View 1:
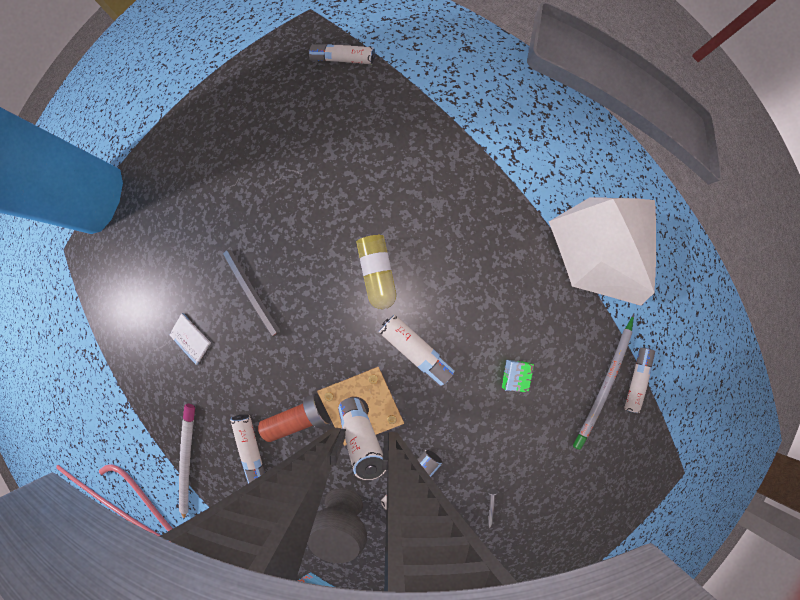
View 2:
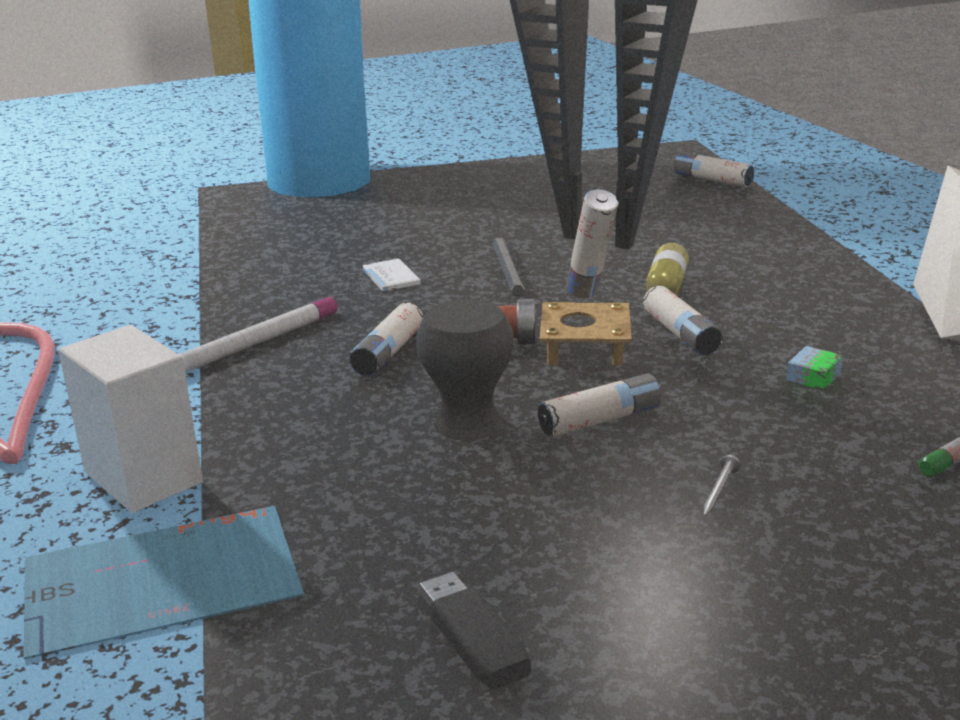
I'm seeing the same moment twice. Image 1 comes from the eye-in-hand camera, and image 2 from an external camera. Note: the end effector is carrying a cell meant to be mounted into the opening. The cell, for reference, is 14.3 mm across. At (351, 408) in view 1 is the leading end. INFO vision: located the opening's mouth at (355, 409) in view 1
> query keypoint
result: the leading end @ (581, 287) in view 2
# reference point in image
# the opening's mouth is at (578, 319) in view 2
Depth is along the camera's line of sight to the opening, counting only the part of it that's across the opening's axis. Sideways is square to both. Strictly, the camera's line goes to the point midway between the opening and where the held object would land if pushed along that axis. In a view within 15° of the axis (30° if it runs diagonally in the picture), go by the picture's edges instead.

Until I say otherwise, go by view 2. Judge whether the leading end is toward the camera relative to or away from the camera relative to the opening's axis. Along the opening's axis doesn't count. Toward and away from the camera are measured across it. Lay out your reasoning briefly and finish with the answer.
View 2: leading end at (581, 287), opening at (578, 319)
View 1: leading end at (351, 408), opening at (355, 409)
Let g be the gap along the axis, d the offset away from view 2's camera, and s the offset to the right in view 2
s ≈ 1.5 mm
In view 2 it looks 14.2 mm out along the axis: 0.91 g + 0.42 d = 14.2
In view 1 it looks 0.2 mm out along the axis: 0.34 g - 0.69 d - 0.64 s = 0.2
Solving: g = 13.3 mm, d = 4.9 mm
So: Away
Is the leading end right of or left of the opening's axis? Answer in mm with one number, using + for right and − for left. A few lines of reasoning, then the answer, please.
Leading end at (581, 287), opening at (578, 319)
Gap along the axis ≈ 13.4 mm
Pushed straight in, it lands at (581, 315)
Its miss has a component of 3.4 px right
Scale that way ≈ 2.23 px/mm
Offset = 3.4 / 2.23 = 1.5 mm
So: 1.5
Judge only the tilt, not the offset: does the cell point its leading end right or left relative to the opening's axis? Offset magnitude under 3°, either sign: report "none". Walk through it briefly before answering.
Leading end at (581, 287)
50 mm back along its center line: (601, 199)
If it were straight, that would be at (582, 180)
The difference has a component of 18.8 px right
At about 2.38 px/mm, that's 18.8 / 2.38 = 7.9 mm
Its rear end leans asin(7.9 / 50) = 9° that way, so its leading end points left
So: Left
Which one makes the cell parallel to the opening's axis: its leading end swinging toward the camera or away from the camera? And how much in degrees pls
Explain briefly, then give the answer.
If it were straight, the cell would be seen about 67° from end-on
It's seen about 49° from end-on
Its rear end leans 67 - 49 = 18° toward the camera, so its leading end points away from the camera
So: Toward, 18°
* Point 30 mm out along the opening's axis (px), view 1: (348, 428)
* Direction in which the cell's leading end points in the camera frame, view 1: [-0.29, -0.21, 0.93]
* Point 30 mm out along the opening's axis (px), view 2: (578, 257)
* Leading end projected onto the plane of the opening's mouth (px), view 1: (353, 401)
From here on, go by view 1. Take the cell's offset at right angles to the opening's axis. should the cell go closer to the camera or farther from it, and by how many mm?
farther from the camera, 4.6 mm
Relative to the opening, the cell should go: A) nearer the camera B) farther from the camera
B
